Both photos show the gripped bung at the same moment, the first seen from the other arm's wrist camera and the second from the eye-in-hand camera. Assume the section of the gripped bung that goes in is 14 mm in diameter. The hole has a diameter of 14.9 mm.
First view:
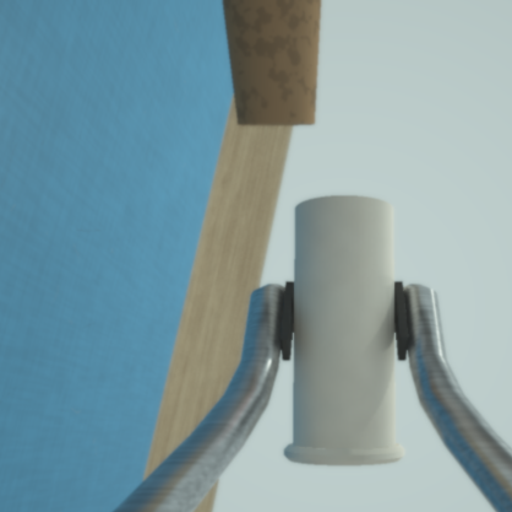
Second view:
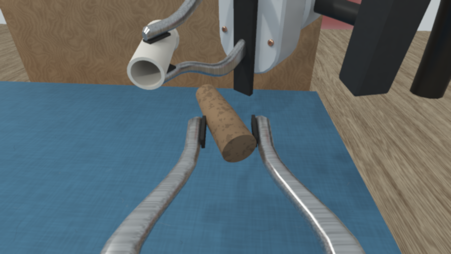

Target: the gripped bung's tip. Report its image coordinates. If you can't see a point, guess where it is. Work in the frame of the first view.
(276, 124)
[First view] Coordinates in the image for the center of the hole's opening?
(344, 209)
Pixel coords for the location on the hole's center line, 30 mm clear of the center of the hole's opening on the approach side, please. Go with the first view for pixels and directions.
(344, 56)
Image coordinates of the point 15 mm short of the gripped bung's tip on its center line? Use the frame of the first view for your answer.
(272, 8)
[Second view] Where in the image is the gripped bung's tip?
(206, 93)
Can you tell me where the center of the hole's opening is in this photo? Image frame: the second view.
(146, 74)
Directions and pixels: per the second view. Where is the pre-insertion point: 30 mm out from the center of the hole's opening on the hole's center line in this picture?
(129, 111)
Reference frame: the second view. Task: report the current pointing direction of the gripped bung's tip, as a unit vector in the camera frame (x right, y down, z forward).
[-0.37, -0.62, 0.69]
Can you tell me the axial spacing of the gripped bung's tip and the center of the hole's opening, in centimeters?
0.4 cm
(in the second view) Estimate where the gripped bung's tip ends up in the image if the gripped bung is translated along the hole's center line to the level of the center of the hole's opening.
(206, 89)
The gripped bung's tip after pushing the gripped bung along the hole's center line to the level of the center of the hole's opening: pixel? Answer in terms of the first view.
(276, 151)
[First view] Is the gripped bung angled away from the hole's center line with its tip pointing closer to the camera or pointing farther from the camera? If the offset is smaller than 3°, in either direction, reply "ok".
farther
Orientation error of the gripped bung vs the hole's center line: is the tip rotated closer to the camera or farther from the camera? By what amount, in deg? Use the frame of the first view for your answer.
farther, 22°
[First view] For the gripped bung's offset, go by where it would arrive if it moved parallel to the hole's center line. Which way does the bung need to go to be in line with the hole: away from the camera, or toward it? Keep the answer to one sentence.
It needs to go away from the camera.
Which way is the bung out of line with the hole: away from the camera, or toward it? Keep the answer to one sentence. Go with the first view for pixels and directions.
It is out of line toward the camera.
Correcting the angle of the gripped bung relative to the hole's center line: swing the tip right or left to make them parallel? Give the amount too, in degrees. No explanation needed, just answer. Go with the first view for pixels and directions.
left, 2°
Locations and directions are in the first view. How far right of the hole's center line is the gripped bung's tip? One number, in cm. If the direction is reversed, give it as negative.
-1.1
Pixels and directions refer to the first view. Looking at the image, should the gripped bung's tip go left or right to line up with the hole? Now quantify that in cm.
right, 1.1 cm
